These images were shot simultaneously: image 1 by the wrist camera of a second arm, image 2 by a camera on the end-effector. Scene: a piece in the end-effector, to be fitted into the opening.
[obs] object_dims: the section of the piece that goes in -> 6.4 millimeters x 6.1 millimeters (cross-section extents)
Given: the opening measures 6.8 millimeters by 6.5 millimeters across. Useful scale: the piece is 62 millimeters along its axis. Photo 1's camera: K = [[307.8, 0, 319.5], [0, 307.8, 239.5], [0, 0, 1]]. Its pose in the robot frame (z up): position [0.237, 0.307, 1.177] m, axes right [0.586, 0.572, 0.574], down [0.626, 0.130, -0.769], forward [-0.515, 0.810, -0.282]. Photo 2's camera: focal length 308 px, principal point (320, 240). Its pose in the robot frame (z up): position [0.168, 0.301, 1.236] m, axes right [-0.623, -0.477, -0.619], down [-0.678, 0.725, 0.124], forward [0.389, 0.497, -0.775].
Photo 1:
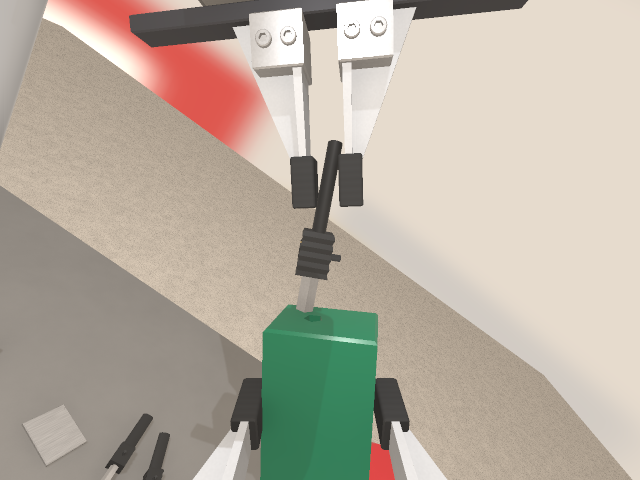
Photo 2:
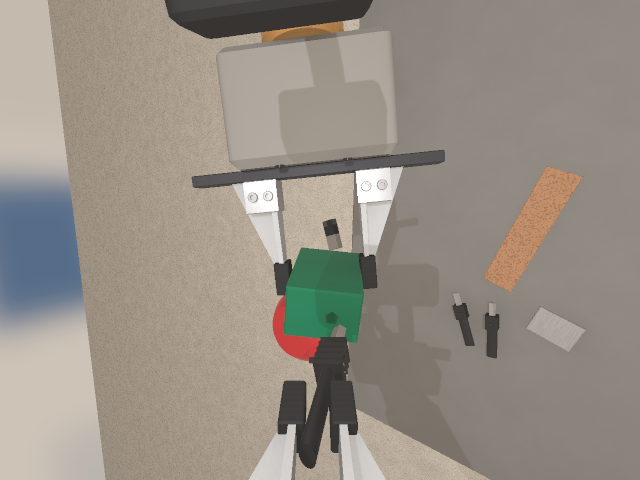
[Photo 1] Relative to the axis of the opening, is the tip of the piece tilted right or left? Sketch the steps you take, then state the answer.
Tip at (304, 309)
50 mm back along its center line: (328, 177)
If it were straight, that would be at (308, 174)
The difference has a component of 20.2 px right
At about 2.78 px/mm, that's 20.2 / 2.78 = 7.3 mm
Its rear end leans asin(7.3 / 50) = 8° that way, so its tip points left
Answer: Left
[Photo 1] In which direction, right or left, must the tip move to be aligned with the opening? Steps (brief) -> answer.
Tip at (304, 309), opening at (313, 318)
Gap along the axis ≈ 1.0 mm
Pushed straight in, it lands at (304, 312)
Its miss has a component of 9.5 px left
Scale that way ≈ 2.71 px/mm
Offset = 9.5 / 2.71 = 3.5 mm
Answer: Right
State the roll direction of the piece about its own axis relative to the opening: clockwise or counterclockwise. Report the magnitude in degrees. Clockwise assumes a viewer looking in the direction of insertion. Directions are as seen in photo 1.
Counterclockwise, 14 degrees
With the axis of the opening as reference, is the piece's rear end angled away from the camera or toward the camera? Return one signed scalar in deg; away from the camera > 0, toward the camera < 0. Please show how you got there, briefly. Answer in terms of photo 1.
If it were straight, the piece would be seen about 70° from end-on
It's seen about 71° from end-on
Its rear end leans 71 - 70 = 1° away from the camera, so its tip points toward the camera
Answer: 1
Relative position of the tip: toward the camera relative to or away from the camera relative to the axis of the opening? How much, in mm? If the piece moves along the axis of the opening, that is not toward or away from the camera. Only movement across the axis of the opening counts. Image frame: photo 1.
Away, 6.0 mm
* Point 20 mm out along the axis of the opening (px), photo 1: (315, 263)
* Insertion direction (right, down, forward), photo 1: [-0.04, 0.99, 0.12]
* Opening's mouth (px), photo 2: (331, 318)
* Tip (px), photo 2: (340, 329)
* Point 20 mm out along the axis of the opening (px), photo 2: (329, 345)
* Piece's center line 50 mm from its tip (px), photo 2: (316, 420)
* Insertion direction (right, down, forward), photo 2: [0.07, -0.32, 0.95]
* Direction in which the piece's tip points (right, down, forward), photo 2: [0.22, -0.33, 0.92]
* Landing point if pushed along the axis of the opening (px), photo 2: (340, 328)
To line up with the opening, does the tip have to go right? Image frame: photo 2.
No
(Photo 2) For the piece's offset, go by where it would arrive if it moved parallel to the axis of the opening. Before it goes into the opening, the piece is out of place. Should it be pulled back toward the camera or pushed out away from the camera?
Pulled back
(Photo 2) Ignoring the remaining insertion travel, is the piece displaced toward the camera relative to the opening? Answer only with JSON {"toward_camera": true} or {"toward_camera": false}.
{"toward_camera": false}
